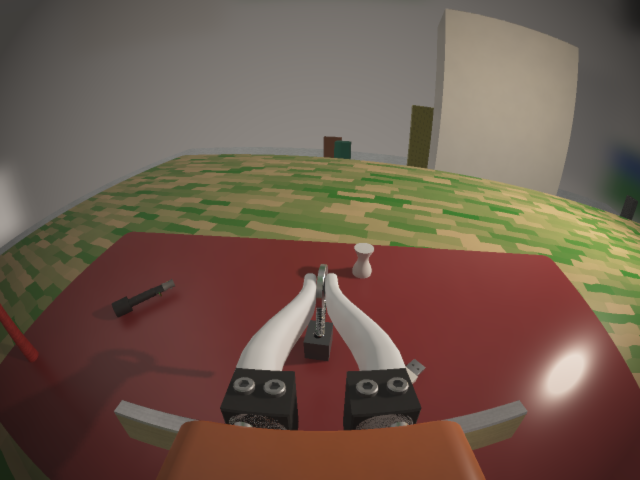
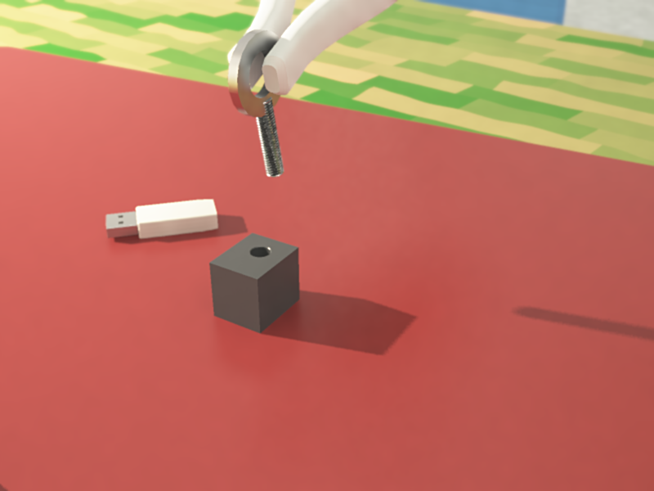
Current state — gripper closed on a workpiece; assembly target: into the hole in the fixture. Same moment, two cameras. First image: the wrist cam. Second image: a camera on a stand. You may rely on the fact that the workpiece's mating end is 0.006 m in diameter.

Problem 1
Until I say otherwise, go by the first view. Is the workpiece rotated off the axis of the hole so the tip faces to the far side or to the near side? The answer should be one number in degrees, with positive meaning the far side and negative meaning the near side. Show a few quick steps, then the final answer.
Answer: Tip at [319, 333]
30 mm back along its center line: [321, 295]
If it were straight, that would be at [319, 300]
The difference has a component of 6.2 px to the far side
At about 1.14 px/mm, that's 6.2 / 1.14 = 5.4 mm
Its upper end leans asin(5.4 / 30) = 10° that way, so its tip points to the near side
Answer: -10
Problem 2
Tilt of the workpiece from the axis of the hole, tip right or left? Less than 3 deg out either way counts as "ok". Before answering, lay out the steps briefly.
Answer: Tip at [319, 333]
30 mm back along its center line: [321, 295]
If it were straight, that would be at [319, 300]
The difference has a component of 2.0 px right
At about 1.7 px/mm, that's 2.0 / 1.7 = 1.2 mm
Its upper end leans asin(1.2 / 30) = 2° that way, so its tip points left
Answer: ok
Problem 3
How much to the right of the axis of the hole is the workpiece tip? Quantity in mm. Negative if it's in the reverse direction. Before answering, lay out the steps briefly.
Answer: Tip at [319, 333], hole at [317, 334]
Gap along the axis ≈ 21.2 mm
Pushed straight in, it lands at [320, 352]
Its miss has a component of 2.1 px right
Scale that way ≈ 1.37 px/mm
Offset = 2.1 / 1.37 = 1.5 mm
Answer: 1.5
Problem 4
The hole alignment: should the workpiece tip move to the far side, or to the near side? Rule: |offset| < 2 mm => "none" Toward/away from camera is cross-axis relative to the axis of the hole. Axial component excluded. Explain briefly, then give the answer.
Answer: The first view: tip at [319, 333], hole at [317, 334]
The second view: tip at [275, 172], hole at [260, 251]
Let g be the gap along the axis, d the offset away from the first view's camera, and s the offset to the right in the first view
s ≈ 1.5 mm
In the first view it looks 0.7 mm out along the axis: 0.64 g + 0.77 d = 0.7
In the second view it looks 26.1 mm out along the axis: 0.86 g - 0.45 d + 0.23 s = 26.1
Solving: g = 21.2 mm, d = -16.7 mm
Answer: far side
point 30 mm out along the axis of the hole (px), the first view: [317, 306]
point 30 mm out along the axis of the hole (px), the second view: [256, 168]
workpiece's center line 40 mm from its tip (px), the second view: [256, 62]
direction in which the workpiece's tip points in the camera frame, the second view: [0.11, 0.78, 0.61]
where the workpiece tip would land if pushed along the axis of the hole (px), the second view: [277, 228]
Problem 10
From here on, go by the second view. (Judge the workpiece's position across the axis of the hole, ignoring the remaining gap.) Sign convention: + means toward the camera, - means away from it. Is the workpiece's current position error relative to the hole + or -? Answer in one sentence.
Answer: The error is -.
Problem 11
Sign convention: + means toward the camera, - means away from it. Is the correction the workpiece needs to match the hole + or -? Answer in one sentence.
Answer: The correction is +.
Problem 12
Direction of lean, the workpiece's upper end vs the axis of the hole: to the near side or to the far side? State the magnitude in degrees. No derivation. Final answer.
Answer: near side, 8 deg
